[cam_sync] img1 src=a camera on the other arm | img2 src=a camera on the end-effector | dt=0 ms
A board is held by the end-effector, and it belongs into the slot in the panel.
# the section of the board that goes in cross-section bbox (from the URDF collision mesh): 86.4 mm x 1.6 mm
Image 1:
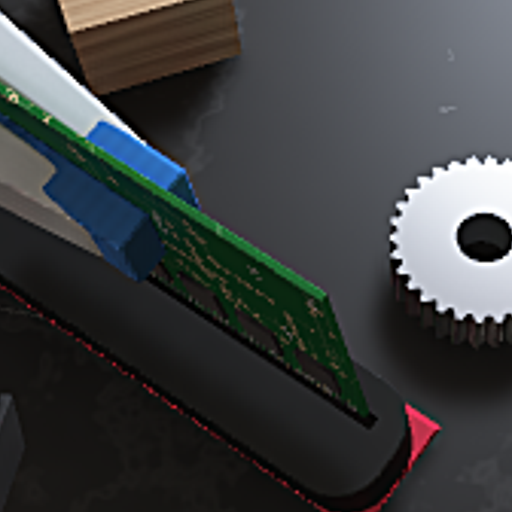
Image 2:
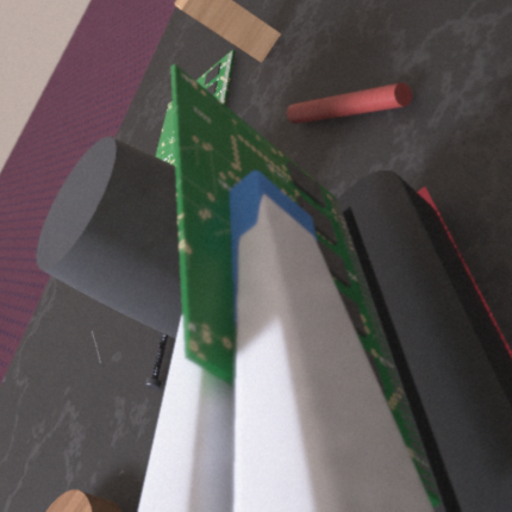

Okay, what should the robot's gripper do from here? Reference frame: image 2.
It's lined up and straight, so slide it straight in.
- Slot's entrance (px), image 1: (206, 312)
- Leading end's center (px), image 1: (199, 302)
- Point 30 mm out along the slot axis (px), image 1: (171, 255)
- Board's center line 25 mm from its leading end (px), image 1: (169, 254)
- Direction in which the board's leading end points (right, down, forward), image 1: [0.06, 0.34, 0.94]
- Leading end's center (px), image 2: (374, 318)
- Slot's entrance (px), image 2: (389, 330)
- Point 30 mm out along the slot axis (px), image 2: (307, 269)
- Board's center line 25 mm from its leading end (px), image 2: (305, 266)
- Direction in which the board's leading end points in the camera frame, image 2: [0.69, 0.59, 0.42]
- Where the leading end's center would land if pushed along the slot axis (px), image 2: (390, 330)
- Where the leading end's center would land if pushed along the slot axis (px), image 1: (206, 313)
